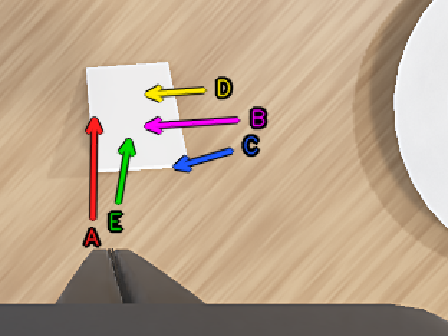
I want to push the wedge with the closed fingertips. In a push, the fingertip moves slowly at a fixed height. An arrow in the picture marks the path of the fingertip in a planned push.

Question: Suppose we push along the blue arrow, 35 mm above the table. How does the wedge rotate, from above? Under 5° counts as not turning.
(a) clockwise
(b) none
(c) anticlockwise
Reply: a
